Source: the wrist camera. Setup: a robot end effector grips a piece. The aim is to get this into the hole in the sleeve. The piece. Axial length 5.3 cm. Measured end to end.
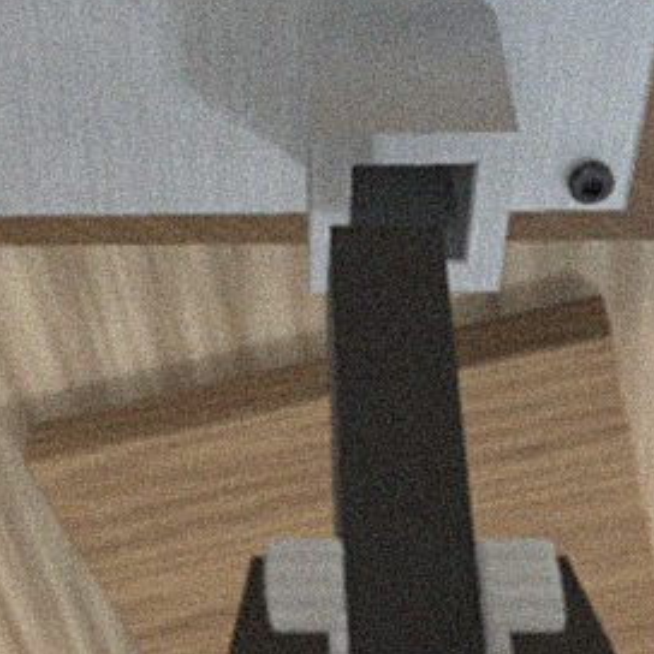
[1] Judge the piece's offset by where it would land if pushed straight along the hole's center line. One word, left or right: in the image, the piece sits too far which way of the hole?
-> left

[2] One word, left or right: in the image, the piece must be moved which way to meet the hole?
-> right

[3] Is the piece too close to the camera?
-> Yes.

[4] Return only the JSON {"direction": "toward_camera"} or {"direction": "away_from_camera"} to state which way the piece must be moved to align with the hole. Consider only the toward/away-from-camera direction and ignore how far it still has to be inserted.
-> {"direction": "away_from_camera"}

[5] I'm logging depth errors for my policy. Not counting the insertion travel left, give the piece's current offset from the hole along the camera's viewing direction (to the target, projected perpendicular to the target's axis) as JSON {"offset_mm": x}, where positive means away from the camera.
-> {"offset_mm": -2.0}

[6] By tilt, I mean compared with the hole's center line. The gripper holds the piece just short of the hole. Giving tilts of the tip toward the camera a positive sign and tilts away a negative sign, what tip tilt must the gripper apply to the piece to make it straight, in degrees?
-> -6°
